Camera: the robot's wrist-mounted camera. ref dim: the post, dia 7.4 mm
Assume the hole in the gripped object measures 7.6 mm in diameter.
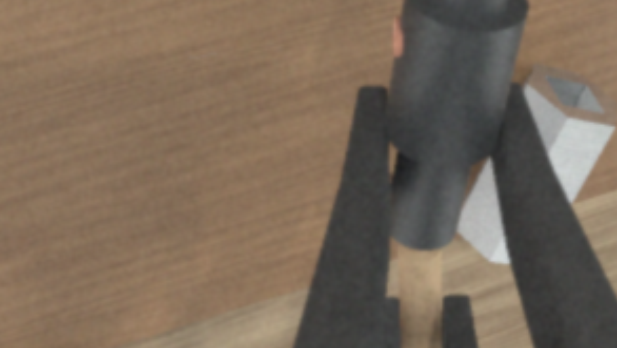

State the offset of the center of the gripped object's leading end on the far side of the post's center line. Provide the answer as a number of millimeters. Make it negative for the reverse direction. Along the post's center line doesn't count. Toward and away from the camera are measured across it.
-3.0

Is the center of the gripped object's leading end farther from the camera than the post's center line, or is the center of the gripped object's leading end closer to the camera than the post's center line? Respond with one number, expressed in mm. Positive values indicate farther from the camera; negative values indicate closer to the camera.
-3.0

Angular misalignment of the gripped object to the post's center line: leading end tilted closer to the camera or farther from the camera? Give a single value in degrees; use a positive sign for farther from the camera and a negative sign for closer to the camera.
8.6

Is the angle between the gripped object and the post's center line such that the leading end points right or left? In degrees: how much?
left, 8.9°
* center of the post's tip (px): (419, 243)
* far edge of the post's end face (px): (419, 234)
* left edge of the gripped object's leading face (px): (384, 222)
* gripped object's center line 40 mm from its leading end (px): (460, 28)
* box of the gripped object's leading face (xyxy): [384, 200, 456, 252]
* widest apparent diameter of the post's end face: 31 px
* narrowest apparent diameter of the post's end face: 19 px
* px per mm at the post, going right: 5.8
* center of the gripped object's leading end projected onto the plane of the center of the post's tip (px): (421, 254)
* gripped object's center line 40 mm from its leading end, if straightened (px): (417, 6)
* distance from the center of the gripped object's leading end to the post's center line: 3.0 mm
